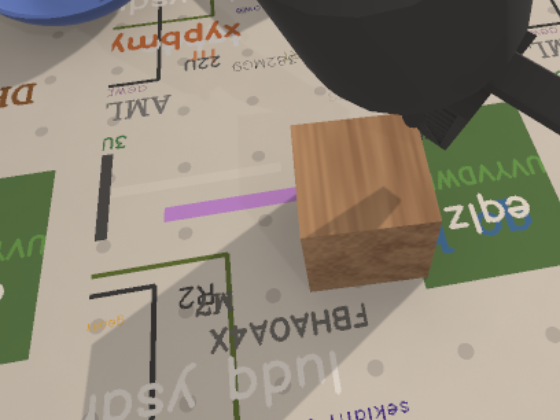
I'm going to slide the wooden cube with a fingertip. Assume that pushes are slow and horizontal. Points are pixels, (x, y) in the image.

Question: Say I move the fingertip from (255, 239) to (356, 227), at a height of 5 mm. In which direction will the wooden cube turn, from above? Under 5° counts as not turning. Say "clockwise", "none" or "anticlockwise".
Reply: none
